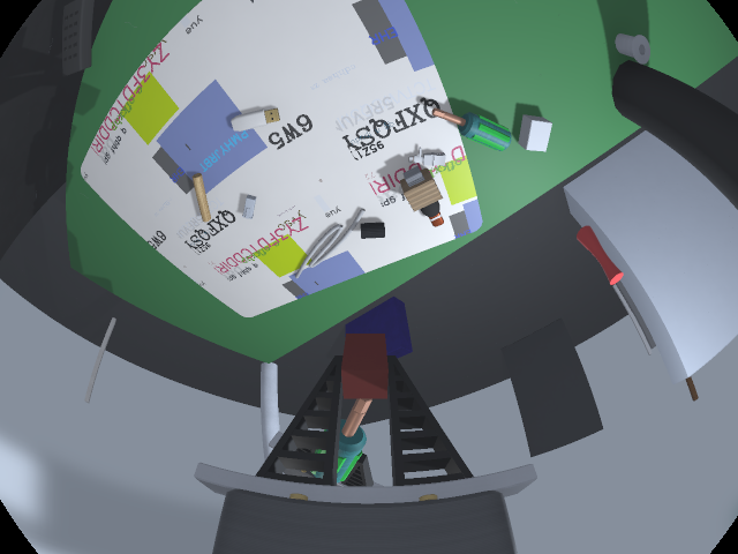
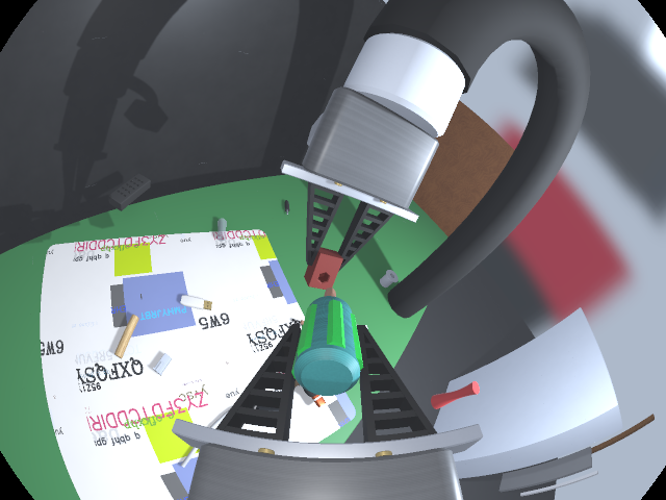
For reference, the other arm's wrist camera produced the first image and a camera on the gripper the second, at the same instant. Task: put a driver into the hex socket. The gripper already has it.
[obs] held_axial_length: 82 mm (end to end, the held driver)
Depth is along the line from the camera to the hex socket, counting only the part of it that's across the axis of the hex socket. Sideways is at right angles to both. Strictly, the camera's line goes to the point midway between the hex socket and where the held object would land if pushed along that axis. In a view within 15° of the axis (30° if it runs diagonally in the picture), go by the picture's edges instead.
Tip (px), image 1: [365, 396]
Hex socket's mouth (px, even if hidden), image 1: [365, 372]
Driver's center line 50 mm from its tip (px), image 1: [339, 448]
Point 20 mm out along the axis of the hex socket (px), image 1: [365, 401]
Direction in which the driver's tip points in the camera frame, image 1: [0.34, -0.89, -0.30]
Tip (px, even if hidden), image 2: [330, 292]
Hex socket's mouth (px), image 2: [323, 278]
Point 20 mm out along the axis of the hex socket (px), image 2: [332, 291]
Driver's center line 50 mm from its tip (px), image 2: [328, 332]
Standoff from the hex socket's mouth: 17.5 mm
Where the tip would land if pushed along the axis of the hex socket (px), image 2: [322, 279]
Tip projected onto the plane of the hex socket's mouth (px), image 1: [365, 370]

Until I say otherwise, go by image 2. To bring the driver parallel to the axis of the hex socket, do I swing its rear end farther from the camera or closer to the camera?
Farther

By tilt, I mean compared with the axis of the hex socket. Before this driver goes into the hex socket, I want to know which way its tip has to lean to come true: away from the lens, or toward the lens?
Toward the lens

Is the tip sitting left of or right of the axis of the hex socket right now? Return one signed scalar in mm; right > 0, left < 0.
-1.1

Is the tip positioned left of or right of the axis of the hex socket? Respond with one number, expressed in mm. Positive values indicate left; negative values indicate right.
+1.1

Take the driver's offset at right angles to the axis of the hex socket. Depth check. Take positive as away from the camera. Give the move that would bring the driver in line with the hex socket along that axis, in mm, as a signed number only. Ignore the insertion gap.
-1.1

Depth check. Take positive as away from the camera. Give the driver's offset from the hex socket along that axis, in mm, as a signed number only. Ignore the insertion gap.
+1.1

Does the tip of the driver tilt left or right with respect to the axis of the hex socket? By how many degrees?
Right, 12°

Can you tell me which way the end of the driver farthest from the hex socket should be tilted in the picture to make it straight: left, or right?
Right

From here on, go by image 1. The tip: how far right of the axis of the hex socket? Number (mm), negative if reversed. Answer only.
+0.1
